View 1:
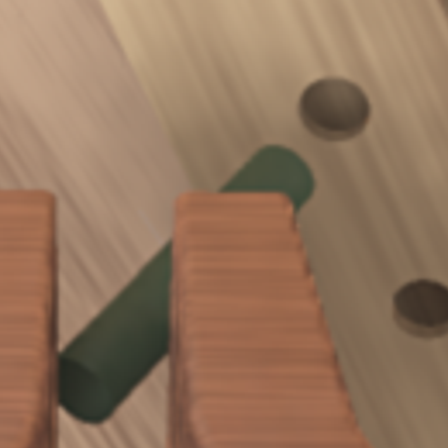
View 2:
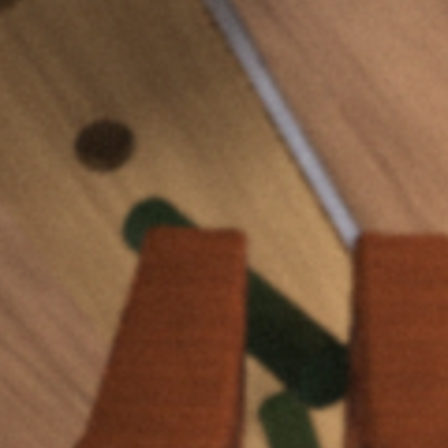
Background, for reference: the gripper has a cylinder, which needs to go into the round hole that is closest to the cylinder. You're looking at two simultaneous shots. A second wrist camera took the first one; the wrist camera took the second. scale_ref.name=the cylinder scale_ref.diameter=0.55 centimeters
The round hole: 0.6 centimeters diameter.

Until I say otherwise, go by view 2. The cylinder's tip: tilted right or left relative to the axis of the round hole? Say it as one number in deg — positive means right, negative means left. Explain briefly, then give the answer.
Tip at (149, 225)
20 mm back along its center line: (267, 325)
If it were straight, that would be at (183, 373)
The difference has a component of 92.0 px right
At about 12.78 px/mm, that's 92.0 / 12.78 = 7.2 mm
Its tail end leans asin(7.2 / 20) = 21° that way, so its tip points left
Final answer: -21
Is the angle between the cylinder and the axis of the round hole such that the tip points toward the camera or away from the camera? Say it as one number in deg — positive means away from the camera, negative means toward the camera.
5
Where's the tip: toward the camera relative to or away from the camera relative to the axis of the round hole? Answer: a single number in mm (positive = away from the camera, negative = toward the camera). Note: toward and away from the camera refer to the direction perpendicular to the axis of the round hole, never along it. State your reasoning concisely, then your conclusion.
View 2: tip at (149, 225), round hole at (104, 146)
View 1: tip at (283, 175), round hole at (334, 109)
Let g be the gap along the axis, d the offset away from view 2's camera, and s the offset to the right in view 2
s ≈ 2.4 mm
In view 2 it looks 7.6 mm out along the axis: 0.55 g + 0.83 d - 0.01 s = 7.6
In view 1 it looks 5.9 mm out along the axis: 0.44 g - 0.86 d + 0.28 s = 5.9
Solving: g = 13.0 mm, d = 0.6 mm
Final answer: 0.6
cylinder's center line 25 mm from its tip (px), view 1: (108, 359)
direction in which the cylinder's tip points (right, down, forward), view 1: [0.59, -0.49, 0.64]
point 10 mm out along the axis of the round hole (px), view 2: (117, 207)
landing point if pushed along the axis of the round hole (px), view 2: (130, 145)
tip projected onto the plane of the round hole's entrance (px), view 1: (304, 104)
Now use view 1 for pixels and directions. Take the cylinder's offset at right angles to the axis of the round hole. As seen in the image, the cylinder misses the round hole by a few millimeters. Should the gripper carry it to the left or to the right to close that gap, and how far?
To the right, 2.5 mm
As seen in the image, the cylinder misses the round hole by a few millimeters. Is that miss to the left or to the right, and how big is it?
To the left, 2.5 mm
